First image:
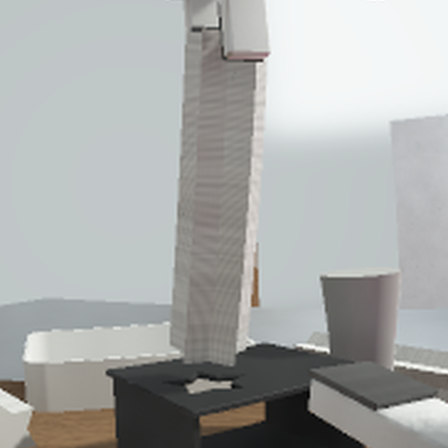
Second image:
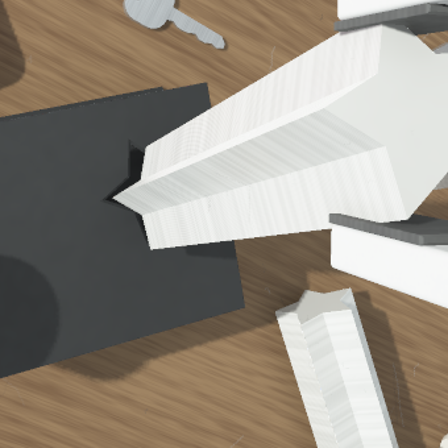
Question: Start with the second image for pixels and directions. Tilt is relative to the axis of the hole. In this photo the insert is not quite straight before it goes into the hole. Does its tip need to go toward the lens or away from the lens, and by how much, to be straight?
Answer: Toward the lens, 6°

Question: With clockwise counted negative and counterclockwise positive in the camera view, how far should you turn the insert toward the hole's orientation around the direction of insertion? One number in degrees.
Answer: +12°

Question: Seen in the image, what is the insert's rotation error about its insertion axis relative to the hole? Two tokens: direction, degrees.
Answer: clockwise 12

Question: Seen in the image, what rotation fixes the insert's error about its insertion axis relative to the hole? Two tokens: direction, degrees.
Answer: anticlockwise 12

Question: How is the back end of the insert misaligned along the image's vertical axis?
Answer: Tilted up

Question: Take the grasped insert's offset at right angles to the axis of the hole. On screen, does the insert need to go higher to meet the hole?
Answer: Yes

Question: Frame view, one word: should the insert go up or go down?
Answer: up

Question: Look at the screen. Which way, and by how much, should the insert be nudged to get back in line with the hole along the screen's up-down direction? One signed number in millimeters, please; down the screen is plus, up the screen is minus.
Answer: -1.8 mm

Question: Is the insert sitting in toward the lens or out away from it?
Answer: in

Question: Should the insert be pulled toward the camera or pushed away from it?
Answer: pushed

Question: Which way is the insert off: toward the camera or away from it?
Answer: Toward the camera, 0.9 mm.
